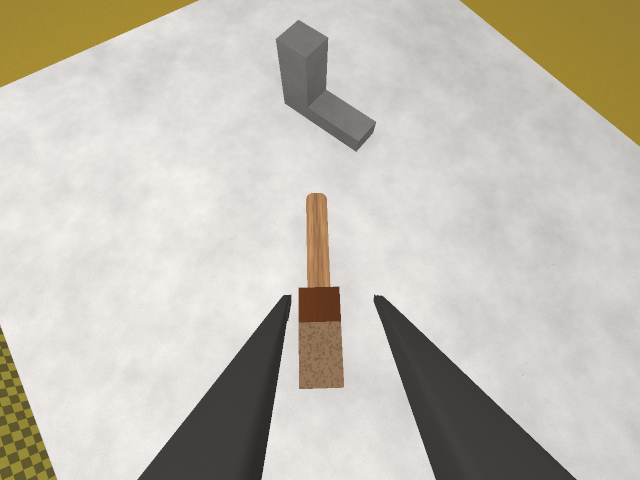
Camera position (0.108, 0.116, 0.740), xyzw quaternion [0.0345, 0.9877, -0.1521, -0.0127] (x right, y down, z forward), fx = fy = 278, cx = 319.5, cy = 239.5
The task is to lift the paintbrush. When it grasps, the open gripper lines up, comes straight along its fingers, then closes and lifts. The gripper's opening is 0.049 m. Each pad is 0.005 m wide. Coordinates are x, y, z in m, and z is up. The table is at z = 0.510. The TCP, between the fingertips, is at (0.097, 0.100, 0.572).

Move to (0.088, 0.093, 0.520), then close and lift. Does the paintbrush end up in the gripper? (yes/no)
no
